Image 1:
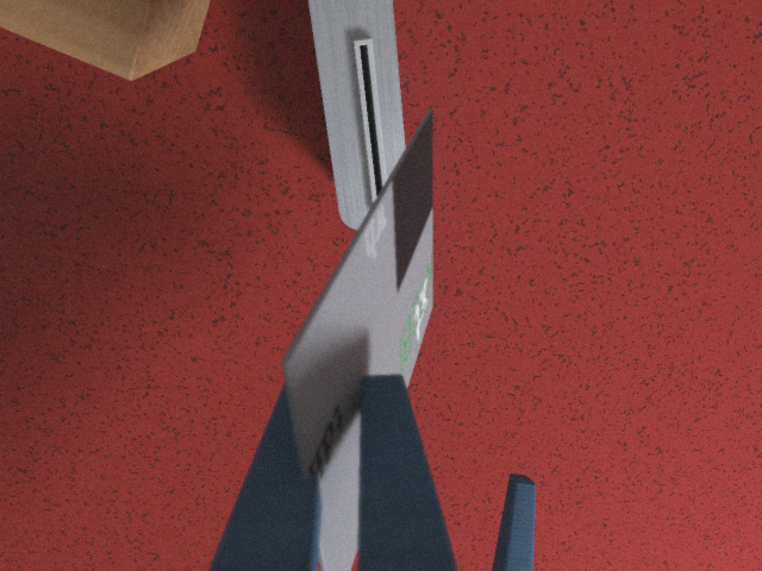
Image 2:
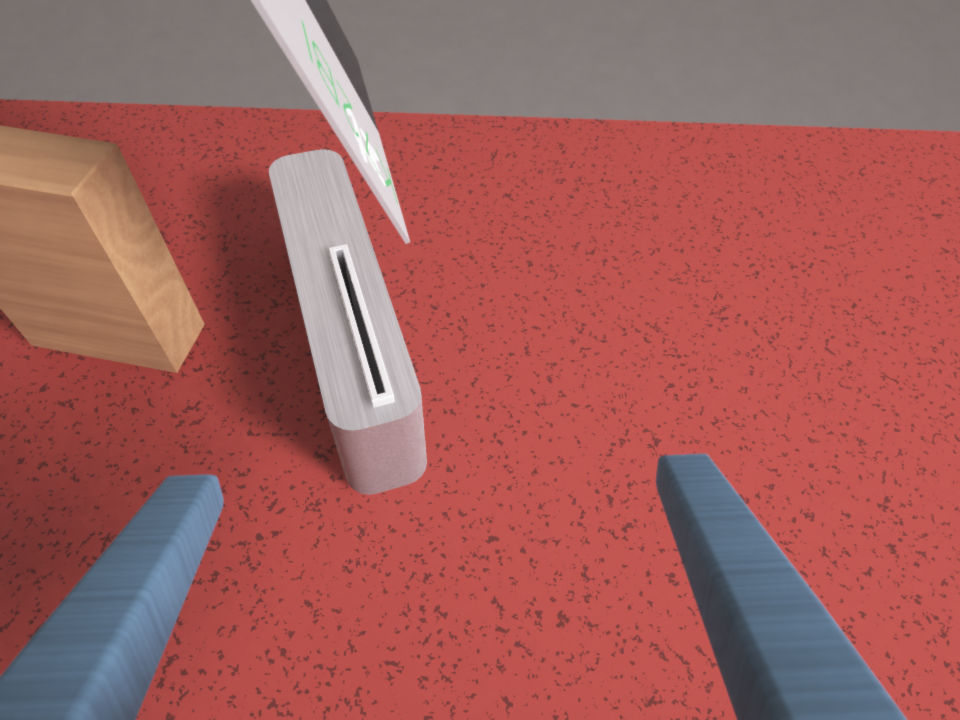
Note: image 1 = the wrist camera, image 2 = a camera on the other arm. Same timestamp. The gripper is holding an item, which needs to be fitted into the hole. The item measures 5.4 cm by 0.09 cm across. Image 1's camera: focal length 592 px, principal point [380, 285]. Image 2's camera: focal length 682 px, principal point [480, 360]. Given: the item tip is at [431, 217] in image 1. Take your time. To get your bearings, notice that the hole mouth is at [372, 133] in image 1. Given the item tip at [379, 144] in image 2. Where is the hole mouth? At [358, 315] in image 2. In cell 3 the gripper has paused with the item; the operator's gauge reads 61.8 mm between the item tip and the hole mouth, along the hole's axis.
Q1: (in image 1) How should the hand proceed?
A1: Tilt the item's tail end 18° right and 8° toward the top of the picture, pivoting on its tip. Turn it 4° counterclockwise, as seen from its tail end. Shift the item 11.3 mm left and 6.9 mm toward the top of the picture. Then slide it straight in.
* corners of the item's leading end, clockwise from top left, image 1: [428, 114], [432, 115], [433, 301], [429, 300]
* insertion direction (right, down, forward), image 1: [-0.06, -0.45, 0.89]
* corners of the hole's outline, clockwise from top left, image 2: [334, 250], [342, 249], [385, 391], [376, 393]
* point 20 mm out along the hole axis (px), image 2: [348, 266]
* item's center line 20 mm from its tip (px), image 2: [338, 70]
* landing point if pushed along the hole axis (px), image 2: [400, 328]
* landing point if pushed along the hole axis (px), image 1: [406, 153]
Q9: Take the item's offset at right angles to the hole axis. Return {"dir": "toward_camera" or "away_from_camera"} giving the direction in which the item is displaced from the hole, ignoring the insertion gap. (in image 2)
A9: {"dir": "toward_camera"}
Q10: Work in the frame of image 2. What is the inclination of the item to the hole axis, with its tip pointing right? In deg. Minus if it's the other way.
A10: 18
